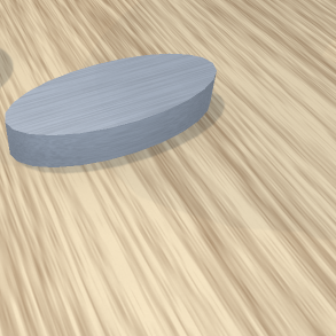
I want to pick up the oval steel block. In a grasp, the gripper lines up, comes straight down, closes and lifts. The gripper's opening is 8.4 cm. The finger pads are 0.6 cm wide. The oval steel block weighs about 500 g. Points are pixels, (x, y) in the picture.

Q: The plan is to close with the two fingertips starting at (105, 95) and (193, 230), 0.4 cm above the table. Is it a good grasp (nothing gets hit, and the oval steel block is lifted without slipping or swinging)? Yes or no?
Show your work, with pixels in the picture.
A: Way in: a finger hits the oval steel block at (111, 70).
Answer: No
